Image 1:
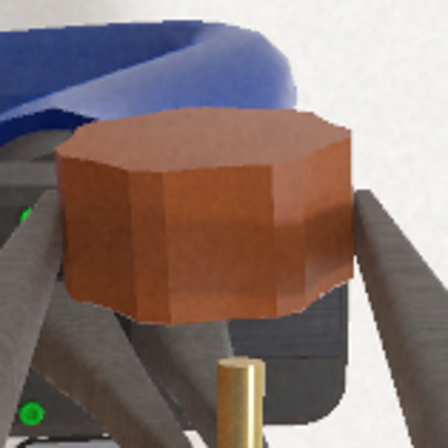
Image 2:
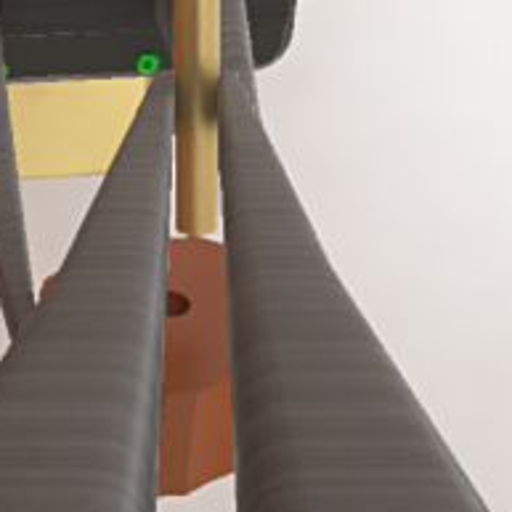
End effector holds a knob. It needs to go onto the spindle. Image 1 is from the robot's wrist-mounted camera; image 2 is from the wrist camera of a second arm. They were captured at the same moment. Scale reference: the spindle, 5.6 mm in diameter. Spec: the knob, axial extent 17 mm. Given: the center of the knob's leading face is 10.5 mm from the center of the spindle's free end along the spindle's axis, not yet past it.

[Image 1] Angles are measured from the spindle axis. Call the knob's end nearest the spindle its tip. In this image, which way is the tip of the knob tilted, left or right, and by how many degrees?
Right, 3 degrees
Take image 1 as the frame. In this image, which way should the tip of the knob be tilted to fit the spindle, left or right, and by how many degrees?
Left, 3 degrees
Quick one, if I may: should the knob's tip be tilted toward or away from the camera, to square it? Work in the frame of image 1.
Toward
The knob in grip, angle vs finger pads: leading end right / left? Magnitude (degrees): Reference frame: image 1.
right, 3°
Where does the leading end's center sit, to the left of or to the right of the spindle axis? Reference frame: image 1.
left
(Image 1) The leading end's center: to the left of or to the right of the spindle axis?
left
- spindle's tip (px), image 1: (240, 362)
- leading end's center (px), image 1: (209, 274)
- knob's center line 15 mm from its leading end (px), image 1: (203, 152)
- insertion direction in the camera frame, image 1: [-0.01, 1.00, 0.07]
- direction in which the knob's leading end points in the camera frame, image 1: [0.04, 0.97, 0.26]
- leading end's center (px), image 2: (168, 303)
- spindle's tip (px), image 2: (196, 227)
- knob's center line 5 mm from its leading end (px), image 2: (165, 333)
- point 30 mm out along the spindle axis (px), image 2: (196, 427)
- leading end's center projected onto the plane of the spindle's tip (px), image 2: (168, 231)
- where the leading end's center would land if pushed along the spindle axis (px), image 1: (208, 361)
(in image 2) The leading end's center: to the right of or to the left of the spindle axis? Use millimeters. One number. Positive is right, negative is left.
-3.7
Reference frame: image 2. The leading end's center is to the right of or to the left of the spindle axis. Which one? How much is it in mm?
left, 3.7 mm
